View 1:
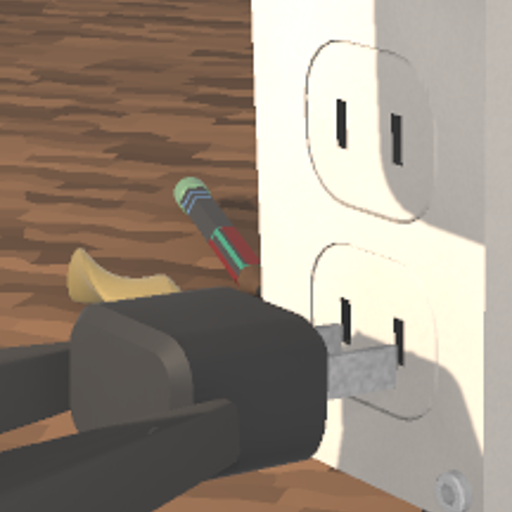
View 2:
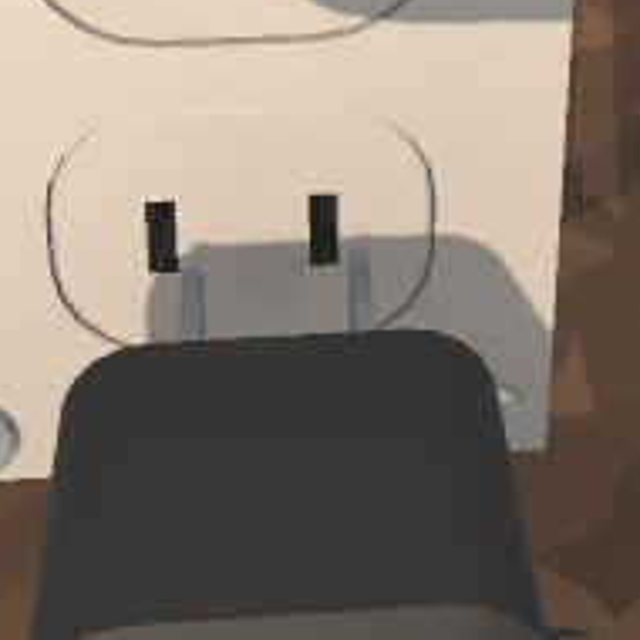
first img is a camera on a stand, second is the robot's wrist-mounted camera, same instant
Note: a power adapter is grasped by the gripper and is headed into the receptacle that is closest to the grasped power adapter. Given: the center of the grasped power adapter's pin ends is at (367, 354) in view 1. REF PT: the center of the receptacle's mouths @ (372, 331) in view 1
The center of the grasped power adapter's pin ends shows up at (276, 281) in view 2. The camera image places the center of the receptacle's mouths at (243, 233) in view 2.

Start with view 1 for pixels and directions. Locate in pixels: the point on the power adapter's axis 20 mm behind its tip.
(255, 373)
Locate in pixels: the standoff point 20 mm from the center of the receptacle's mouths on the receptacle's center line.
(260, 359)
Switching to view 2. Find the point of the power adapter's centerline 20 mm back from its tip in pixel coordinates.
(282, 478)
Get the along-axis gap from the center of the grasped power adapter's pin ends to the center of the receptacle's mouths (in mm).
2.8
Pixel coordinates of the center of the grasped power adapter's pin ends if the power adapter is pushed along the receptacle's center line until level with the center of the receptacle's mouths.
(275, 255)
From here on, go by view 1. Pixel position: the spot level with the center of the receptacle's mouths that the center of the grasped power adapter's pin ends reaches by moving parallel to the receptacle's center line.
(382, 350)
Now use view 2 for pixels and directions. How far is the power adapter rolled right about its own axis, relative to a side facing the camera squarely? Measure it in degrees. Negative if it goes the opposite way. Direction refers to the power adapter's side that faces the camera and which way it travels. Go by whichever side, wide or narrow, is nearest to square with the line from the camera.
0
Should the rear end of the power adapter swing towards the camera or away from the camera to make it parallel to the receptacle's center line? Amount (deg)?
5° away
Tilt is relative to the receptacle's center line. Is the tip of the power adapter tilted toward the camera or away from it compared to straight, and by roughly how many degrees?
Away from the camera, 5°
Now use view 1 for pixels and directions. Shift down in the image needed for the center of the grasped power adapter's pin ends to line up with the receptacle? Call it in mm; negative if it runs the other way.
-3.1
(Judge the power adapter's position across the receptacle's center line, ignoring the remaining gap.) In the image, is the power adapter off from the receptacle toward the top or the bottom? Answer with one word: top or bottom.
bottom
